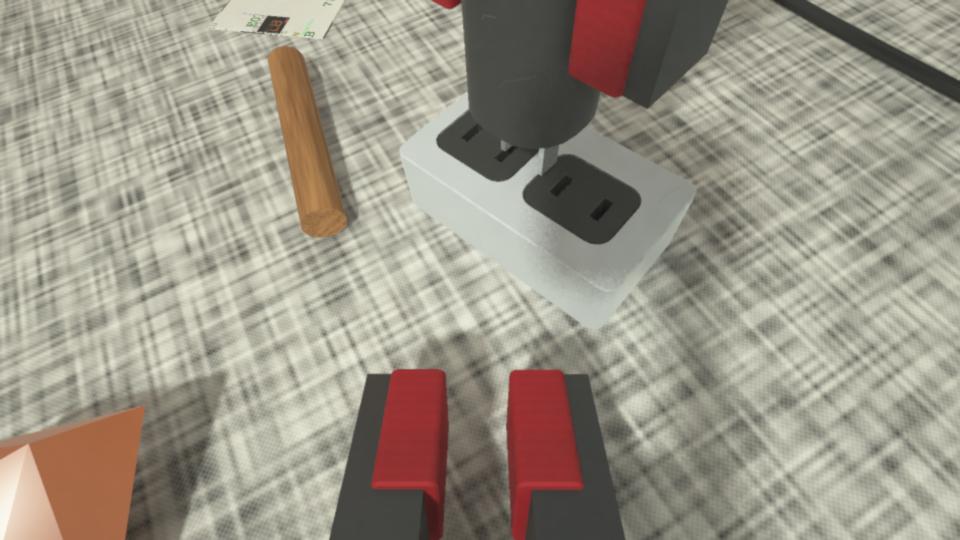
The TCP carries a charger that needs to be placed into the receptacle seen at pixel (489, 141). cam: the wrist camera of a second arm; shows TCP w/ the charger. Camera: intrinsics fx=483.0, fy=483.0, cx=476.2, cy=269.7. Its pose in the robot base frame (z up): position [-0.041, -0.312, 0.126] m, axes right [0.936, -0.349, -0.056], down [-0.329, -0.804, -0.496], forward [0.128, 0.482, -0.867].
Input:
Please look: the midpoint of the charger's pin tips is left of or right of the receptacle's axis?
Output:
right
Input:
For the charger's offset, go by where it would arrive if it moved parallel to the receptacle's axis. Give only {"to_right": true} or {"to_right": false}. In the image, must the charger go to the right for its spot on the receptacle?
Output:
{"to_right": false}
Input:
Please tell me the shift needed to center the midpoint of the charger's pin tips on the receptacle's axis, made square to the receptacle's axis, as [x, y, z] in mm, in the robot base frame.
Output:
[-6.4, 12.9, 0.0]
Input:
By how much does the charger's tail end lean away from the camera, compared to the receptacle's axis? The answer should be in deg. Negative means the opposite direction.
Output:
0
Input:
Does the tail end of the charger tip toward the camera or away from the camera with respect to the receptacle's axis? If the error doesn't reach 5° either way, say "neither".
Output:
neither
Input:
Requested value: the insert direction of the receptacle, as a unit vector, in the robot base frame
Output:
[0.00, 0.00, -1.00]
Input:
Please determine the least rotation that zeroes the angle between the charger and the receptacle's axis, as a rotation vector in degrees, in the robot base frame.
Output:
[-1, -1, 0]
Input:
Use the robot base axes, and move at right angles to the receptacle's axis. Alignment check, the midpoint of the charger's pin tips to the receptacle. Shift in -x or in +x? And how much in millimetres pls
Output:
6.4 mm -x
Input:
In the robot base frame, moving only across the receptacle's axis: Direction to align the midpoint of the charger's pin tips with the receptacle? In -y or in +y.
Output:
+y
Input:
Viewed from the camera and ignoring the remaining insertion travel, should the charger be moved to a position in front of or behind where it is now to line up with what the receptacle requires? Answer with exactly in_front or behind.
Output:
behind
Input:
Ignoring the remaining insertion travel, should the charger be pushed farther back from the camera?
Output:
Yes.
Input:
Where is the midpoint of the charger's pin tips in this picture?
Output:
[528, 156]
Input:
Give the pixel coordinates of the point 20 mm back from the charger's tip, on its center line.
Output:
[532, 96]
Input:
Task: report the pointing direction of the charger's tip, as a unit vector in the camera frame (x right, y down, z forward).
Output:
[0.04, 0.49, 0.87]
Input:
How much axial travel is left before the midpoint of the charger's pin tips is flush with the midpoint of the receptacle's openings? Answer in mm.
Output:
3.9 mm
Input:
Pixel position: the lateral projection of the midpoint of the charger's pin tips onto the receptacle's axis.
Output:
[488, 131]
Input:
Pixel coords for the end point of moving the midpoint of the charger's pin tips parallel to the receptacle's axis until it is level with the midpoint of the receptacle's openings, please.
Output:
[527, 166]
